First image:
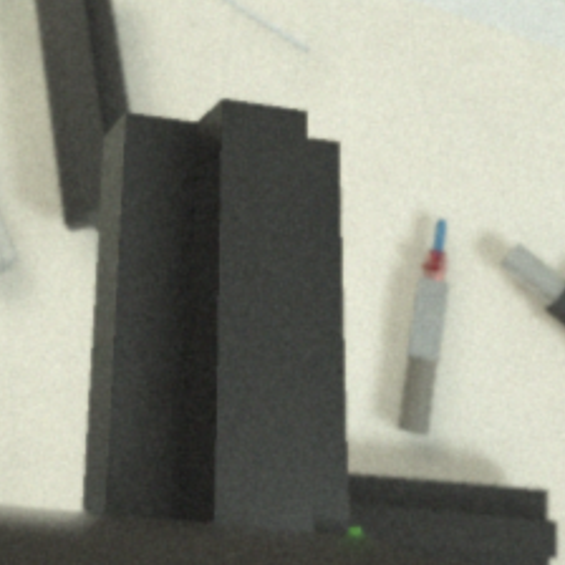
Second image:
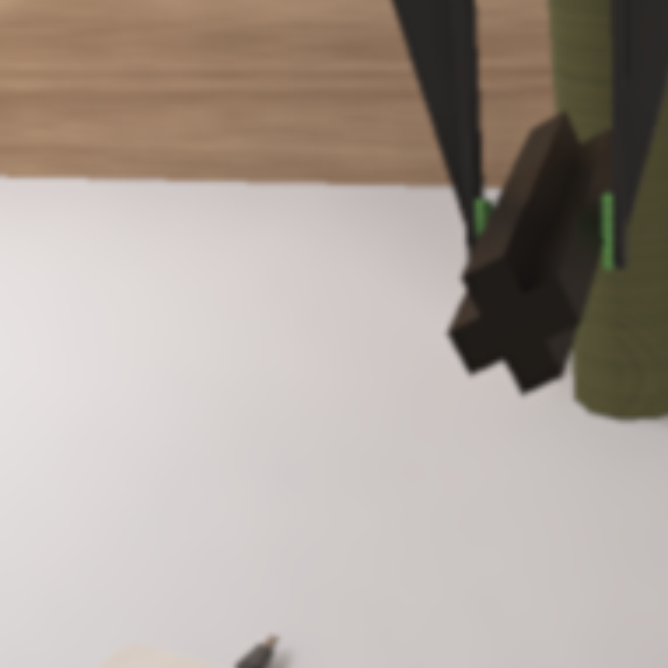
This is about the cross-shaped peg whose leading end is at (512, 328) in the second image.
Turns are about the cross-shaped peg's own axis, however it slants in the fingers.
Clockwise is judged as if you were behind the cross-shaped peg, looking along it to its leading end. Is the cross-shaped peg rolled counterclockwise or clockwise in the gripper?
Clockwise
